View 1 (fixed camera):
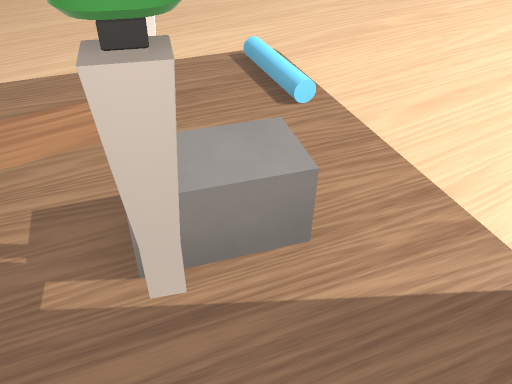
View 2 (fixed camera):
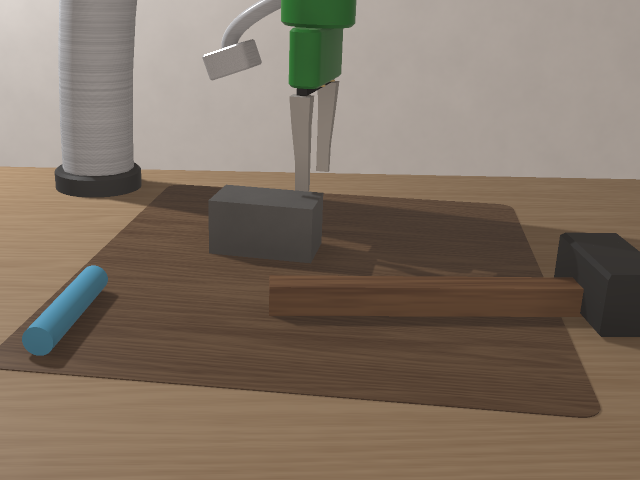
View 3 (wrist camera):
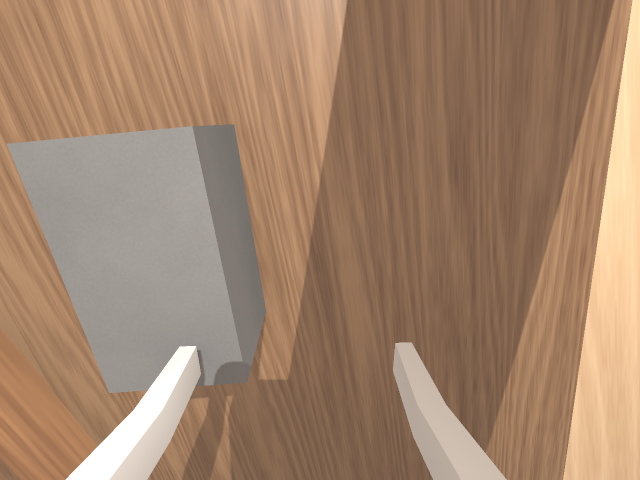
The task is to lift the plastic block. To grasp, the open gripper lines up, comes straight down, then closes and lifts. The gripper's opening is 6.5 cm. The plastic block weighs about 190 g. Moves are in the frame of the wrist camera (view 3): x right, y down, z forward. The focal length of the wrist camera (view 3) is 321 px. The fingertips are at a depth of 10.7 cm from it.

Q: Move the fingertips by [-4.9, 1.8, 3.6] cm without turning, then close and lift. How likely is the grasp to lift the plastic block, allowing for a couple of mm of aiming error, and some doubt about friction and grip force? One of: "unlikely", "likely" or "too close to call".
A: unlikely

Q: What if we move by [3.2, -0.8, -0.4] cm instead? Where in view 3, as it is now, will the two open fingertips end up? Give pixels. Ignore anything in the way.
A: [294, 339] and [497, 336]

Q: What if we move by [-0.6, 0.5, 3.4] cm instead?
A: [215, 342] and [363, 340]

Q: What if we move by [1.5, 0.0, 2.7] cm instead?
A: [258, 336] and [414, 333]

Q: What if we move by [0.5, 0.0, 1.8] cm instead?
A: [229, 343] and [396, 340]
